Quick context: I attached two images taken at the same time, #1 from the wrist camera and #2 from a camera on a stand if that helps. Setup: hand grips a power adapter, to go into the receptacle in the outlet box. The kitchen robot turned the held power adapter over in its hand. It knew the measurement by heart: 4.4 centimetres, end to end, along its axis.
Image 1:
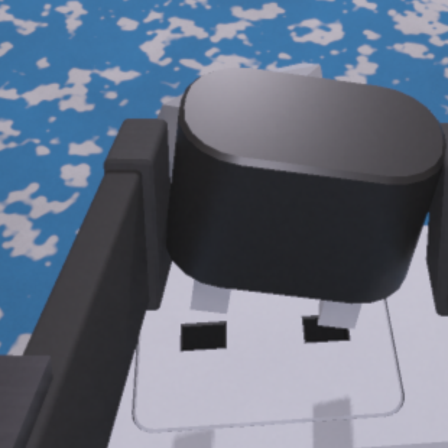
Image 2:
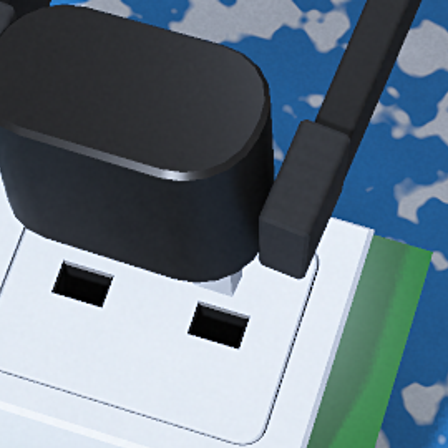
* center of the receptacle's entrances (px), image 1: (264,332)
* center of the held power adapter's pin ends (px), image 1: (272,311)
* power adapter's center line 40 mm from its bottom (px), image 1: (310,138)
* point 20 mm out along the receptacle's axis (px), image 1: (262,257)
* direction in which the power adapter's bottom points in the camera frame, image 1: [-0.15, 0.80, 0.58]
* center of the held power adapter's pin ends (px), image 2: (150,260)
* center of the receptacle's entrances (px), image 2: (150,304)
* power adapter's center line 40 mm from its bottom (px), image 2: (124,103)
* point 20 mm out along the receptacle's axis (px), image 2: (159,240)
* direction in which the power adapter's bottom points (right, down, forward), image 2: [0.15, 0.41, 0.90]
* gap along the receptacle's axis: 9 mm
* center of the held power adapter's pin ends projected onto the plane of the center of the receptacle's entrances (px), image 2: (146,287)
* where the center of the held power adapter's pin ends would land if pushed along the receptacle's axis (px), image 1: (273,343)

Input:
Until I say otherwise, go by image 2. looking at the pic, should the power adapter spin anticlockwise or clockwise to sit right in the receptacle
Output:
anticlockwise

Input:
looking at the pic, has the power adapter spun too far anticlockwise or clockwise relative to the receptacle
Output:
clockwise

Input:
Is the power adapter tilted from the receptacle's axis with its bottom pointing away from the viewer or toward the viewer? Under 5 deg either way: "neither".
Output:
neither

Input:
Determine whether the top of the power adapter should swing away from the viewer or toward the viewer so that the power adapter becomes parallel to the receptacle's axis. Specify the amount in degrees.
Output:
toward, 2 deg

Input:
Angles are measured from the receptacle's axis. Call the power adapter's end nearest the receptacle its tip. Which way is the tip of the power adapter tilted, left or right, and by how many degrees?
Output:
Right, 9 degrees

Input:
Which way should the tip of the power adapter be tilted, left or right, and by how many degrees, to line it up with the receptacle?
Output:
Left, 9 degrees

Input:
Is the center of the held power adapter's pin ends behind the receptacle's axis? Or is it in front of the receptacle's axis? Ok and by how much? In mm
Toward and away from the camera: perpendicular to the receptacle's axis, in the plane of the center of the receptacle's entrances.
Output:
behind, 3 mm

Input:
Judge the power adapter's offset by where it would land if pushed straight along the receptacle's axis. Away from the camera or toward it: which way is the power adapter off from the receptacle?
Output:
away

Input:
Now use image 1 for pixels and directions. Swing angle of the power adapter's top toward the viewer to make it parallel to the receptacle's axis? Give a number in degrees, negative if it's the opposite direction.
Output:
0
